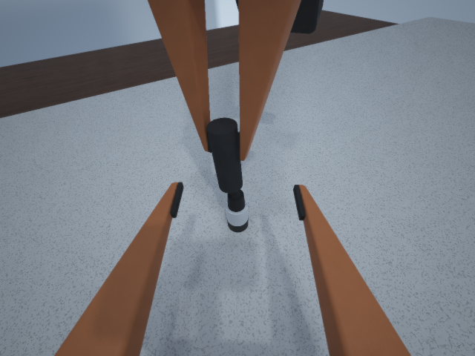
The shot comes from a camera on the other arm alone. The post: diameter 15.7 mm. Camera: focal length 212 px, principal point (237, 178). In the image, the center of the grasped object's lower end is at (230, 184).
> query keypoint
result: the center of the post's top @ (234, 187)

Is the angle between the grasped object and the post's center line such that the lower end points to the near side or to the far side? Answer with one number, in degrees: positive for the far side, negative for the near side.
-1

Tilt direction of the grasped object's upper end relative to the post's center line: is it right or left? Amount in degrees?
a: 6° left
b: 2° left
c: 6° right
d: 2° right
b

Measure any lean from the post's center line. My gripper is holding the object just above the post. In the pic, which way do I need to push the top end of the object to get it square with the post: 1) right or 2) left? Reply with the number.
1

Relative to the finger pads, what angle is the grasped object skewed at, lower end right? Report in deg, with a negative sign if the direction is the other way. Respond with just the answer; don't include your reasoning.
2

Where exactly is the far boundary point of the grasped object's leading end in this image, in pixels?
(230, 176)

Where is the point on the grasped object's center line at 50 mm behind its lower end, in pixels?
(222, 131)

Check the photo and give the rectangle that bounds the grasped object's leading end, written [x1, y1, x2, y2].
[218, 176, 242, 193]

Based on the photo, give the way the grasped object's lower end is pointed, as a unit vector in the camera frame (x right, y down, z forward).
[0.08, 0.70, 0.71]

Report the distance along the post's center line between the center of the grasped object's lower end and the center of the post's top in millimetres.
3.8 mm

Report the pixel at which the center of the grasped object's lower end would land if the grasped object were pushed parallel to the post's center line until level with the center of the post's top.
(231, 187)

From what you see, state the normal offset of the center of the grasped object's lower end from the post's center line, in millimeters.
3.1 mm
